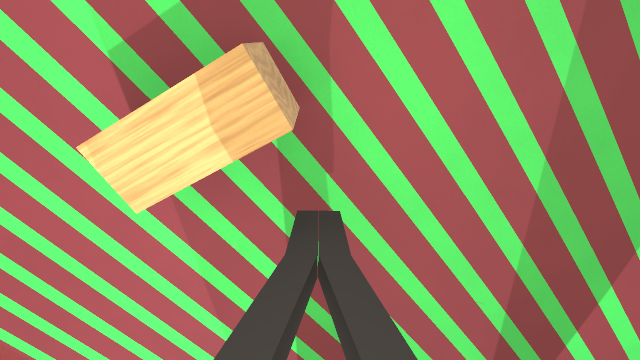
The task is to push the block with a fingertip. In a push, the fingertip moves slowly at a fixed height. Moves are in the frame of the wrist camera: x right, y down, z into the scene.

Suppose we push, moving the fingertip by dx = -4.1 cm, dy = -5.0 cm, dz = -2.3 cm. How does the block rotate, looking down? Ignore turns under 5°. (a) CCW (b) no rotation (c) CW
a
